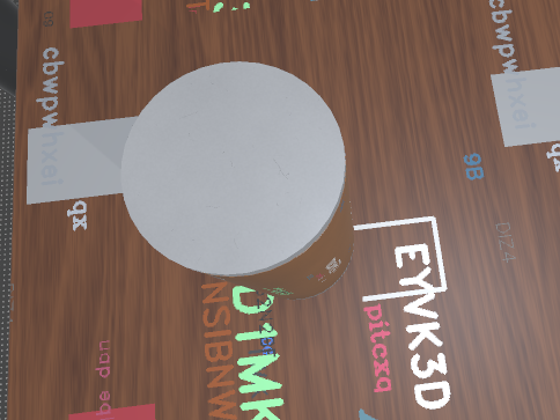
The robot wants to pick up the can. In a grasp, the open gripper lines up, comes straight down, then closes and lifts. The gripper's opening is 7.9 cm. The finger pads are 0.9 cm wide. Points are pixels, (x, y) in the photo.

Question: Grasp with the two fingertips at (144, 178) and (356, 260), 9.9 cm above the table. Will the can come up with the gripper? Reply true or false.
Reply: true
